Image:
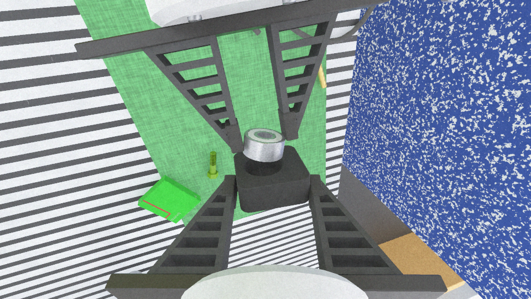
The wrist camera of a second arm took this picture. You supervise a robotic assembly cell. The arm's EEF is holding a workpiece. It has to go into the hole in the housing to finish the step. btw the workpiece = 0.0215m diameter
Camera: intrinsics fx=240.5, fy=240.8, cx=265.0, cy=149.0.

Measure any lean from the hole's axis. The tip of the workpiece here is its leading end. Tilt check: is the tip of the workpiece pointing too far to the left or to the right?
left
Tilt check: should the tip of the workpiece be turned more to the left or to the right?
right
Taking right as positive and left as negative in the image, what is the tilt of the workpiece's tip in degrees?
-10.7°
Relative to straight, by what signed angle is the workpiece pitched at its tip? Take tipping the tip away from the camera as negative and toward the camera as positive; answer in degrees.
+4.4°
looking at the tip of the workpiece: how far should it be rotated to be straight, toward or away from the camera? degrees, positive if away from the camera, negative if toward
+4.4°
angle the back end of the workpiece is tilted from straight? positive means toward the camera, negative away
-4.4°
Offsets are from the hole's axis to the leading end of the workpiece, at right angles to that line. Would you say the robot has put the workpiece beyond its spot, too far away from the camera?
No
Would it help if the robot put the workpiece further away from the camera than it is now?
Yes
